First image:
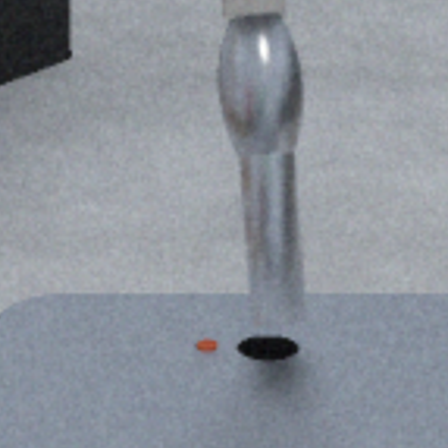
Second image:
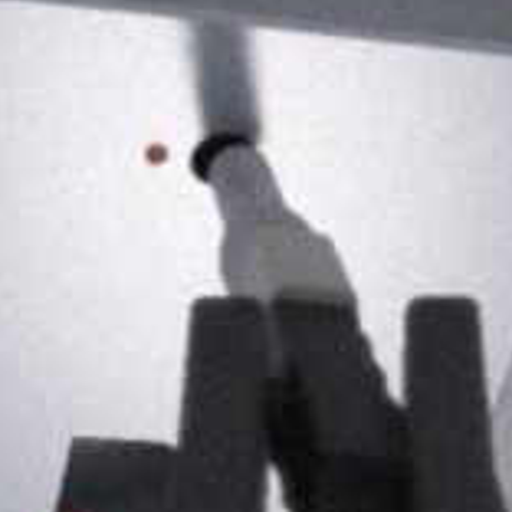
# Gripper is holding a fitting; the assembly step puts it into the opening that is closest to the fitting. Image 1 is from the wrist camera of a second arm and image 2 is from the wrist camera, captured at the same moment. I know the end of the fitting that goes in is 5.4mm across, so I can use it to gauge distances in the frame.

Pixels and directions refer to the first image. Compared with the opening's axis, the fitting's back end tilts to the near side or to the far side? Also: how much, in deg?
Far side, 20 degrees

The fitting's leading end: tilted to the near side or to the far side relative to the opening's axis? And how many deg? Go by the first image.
Near side, 20 degrees

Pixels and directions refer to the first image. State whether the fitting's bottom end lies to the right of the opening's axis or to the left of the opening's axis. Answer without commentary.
Right

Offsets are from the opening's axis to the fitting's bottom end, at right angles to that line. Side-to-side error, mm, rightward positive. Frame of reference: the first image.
1 mm

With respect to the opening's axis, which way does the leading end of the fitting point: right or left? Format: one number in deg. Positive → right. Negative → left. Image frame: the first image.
5
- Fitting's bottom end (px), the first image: (280, 323)
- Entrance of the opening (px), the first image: (268, 347)
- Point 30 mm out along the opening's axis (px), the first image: (271, 35)
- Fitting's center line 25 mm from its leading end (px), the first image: (258, 55)
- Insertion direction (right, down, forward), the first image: [0.00, 0.92, 0.39]
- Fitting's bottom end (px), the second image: (240, 175)
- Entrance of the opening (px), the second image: (223, 160)
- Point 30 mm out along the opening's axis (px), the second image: (271, 403)
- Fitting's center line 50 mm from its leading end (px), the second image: (325, 412)
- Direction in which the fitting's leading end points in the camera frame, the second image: [-0.15, -0.34, 0.93]
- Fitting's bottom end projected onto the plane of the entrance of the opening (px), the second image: (236, 158)
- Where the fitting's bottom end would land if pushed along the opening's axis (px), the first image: (280, 346)
